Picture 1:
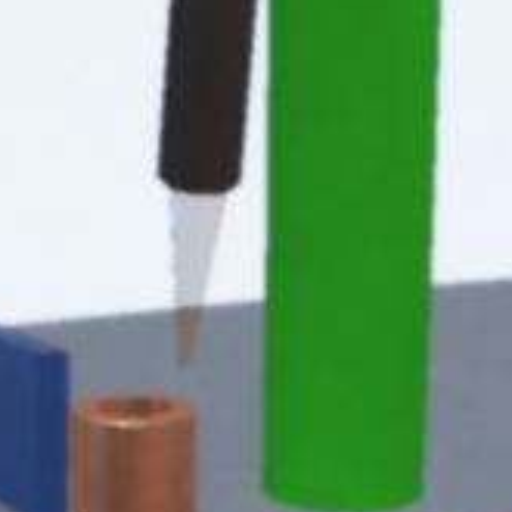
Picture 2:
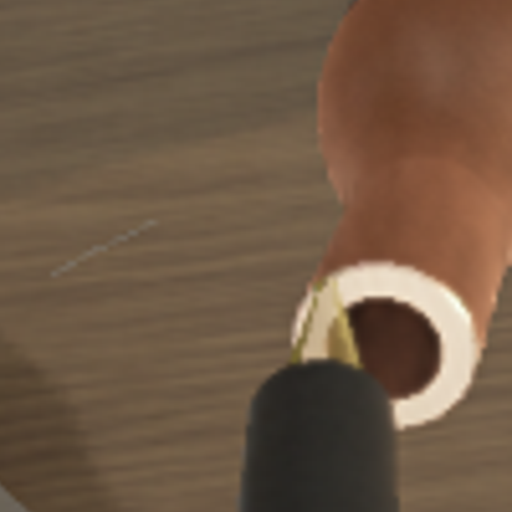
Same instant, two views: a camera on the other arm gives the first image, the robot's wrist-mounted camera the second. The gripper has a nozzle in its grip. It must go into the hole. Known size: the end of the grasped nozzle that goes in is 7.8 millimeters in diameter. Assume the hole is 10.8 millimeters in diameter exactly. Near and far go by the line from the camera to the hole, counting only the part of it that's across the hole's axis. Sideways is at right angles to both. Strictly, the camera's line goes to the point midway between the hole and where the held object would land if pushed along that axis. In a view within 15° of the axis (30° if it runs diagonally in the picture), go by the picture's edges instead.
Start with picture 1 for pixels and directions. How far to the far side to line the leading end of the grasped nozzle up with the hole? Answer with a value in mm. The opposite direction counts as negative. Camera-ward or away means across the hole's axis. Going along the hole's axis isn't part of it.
-6
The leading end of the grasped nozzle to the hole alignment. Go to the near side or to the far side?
near side
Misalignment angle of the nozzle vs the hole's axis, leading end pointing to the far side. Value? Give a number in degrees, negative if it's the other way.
9.2
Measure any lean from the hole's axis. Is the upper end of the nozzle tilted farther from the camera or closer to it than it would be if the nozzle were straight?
closer
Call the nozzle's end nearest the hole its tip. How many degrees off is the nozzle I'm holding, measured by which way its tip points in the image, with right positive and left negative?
-4.0°
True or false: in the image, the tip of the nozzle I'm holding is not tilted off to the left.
False
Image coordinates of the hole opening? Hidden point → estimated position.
(132, 406)
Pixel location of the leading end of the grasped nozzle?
(183, 366)
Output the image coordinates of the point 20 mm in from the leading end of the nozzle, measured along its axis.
(195, 223)
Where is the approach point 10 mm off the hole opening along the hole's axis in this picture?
(132, 331)
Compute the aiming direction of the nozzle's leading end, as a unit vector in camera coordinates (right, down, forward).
[-0.07, 0.88, 0.47]
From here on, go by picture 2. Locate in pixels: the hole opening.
(384, 349)
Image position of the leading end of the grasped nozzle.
(327, 284)
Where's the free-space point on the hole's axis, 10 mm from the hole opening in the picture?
(365, 401)
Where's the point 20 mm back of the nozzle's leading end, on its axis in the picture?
(323, 387)
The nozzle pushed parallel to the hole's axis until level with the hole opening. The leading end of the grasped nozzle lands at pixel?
(336, 265)
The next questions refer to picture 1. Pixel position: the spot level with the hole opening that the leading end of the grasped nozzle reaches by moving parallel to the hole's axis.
(183, 395)
